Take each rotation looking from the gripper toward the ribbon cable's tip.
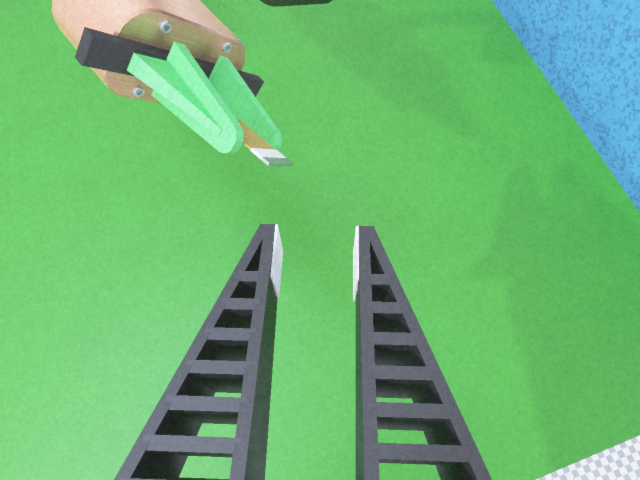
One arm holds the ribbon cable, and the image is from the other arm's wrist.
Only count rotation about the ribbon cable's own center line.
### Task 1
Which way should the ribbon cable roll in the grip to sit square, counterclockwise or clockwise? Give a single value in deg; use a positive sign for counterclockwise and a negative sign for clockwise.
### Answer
-3.9
